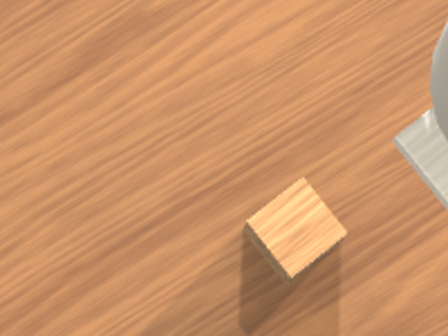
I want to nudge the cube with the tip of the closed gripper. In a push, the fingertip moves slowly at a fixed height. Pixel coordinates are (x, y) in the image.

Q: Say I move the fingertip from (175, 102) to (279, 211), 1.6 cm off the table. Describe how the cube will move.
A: It slides along with almost no turn.
